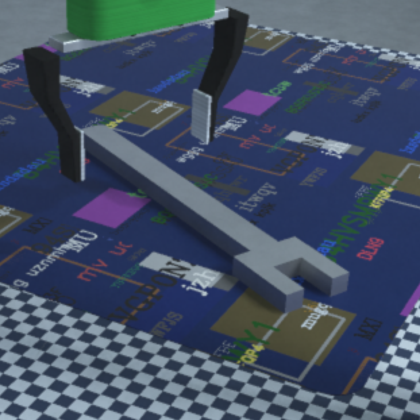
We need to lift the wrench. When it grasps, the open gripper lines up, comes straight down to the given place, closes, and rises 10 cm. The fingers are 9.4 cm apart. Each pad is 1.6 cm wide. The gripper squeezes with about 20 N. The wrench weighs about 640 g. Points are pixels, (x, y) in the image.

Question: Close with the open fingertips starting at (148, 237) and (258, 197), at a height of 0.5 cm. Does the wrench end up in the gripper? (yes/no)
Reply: yes
